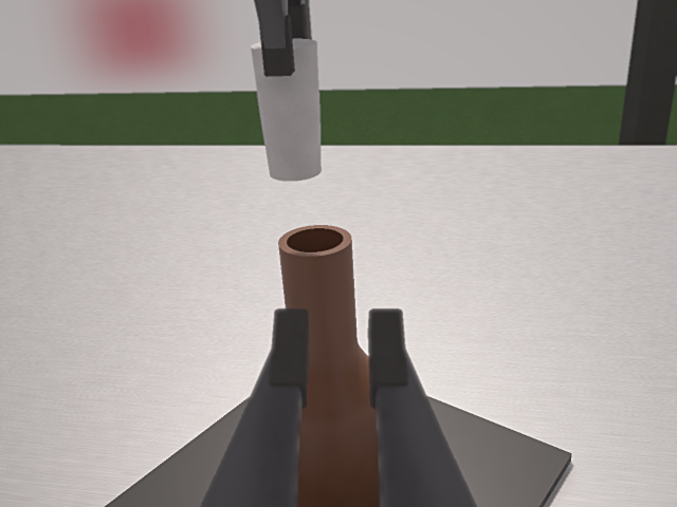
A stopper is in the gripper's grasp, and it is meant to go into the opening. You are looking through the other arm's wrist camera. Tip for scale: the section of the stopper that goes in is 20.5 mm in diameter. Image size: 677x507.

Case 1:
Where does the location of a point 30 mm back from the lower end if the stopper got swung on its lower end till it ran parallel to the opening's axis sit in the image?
[287, 87]
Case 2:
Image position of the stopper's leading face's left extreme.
[269, 174]
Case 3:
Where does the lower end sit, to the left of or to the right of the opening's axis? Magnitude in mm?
Left, 5 mm
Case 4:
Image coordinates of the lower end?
[295, 172]
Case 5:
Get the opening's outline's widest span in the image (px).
57 px
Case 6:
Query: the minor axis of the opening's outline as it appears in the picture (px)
24 px
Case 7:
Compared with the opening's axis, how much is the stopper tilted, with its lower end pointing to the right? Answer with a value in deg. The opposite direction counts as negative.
0.0
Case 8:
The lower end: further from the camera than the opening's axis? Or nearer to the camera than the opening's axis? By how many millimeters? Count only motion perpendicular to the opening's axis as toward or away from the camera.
Further, 1 mm
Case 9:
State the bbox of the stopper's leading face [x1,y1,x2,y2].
[269, 163, 321, 181]
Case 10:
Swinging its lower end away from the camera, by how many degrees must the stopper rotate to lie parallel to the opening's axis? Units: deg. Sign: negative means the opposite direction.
0.0
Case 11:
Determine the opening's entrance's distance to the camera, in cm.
25.0 cm
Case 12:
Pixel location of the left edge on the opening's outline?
[286, 242]
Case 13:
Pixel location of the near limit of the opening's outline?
[316, 252]
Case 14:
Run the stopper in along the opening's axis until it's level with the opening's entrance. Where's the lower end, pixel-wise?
[301, 239]
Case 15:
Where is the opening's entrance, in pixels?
[315, 239]
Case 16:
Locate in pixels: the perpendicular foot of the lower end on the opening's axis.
[309, 172]
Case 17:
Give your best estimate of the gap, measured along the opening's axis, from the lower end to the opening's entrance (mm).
27 mm
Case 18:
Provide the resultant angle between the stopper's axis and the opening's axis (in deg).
0.0°
